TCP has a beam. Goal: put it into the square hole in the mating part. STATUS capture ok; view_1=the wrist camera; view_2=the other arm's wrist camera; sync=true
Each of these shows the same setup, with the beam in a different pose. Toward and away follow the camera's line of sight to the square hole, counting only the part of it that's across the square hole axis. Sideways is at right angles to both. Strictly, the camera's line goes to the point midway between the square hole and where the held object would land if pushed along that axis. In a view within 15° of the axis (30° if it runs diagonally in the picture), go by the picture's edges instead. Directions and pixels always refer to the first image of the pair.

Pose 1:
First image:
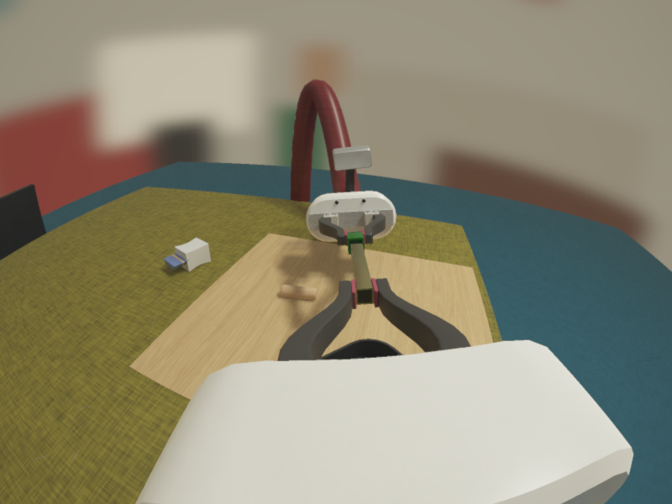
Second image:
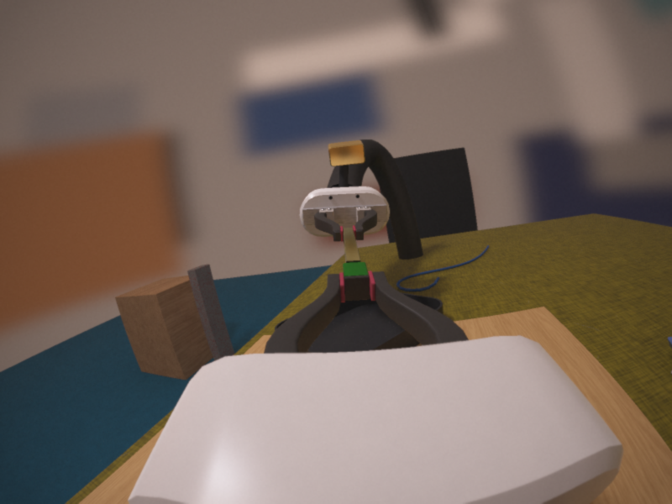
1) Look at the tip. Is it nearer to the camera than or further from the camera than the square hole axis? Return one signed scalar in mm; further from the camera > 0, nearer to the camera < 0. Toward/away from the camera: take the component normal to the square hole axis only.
0.0

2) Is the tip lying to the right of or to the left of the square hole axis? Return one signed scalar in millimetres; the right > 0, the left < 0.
0.0

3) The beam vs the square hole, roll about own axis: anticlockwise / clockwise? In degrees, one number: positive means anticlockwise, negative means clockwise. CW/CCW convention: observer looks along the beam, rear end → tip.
0

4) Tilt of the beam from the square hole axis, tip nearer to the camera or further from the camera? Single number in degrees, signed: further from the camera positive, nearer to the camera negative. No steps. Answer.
0
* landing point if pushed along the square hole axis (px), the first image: (356, 246)

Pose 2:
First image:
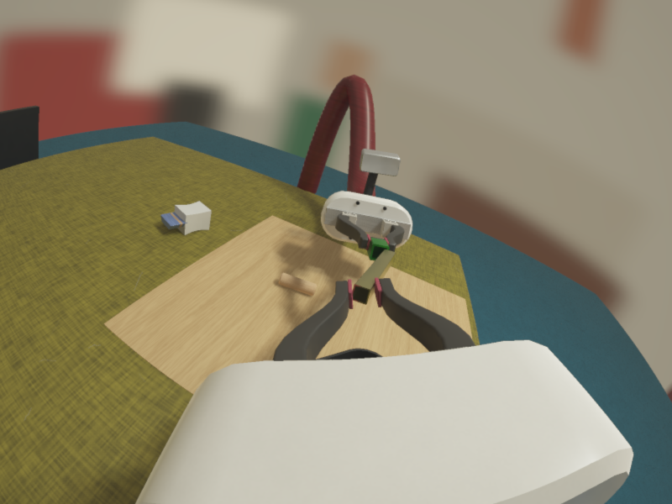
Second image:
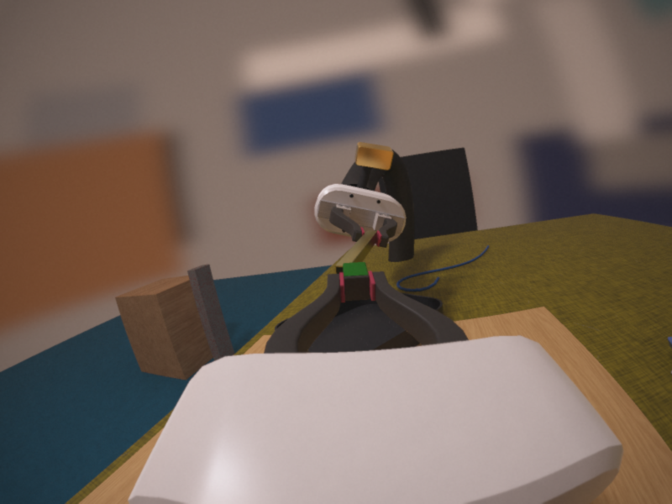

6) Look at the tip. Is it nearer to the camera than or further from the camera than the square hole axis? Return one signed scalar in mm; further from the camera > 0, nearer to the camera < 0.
5.1

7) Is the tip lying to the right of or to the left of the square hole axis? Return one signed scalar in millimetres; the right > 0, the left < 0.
6.2

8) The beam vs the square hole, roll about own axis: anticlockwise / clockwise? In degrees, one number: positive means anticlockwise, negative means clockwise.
-1

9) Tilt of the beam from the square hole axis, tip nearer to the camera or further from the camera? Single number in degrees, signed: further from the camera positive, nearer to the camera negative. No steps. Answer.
12
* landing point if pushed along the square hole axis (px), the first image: (388, 255)

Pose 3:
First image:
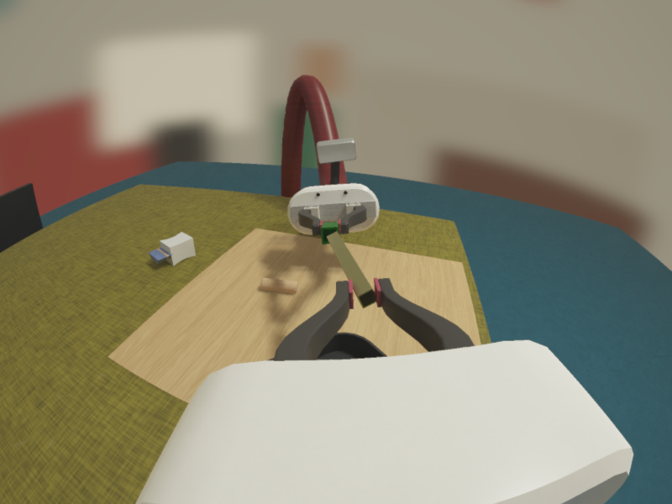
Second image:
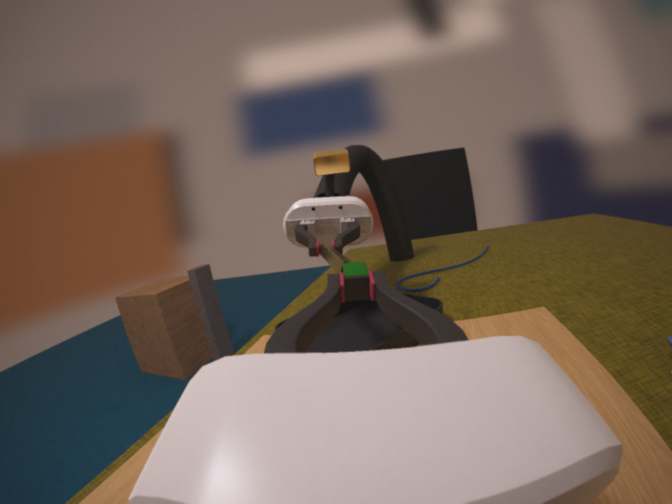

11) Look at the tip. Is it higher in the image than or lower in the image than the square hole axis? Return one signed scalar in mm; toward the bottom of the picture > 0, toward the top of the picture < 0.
0.7

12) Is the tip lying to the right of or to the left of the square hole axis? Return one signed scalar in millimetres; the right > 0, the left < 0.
3.8

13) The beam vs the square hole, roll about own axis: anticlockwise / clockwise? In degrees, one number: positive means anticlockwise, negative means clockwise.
21

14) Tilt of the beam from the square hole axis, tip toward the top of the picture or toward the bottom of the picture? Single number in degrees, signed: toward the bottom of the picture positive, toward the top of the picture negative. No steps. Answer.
-7
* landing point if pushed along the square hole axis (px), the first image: (334, 236)
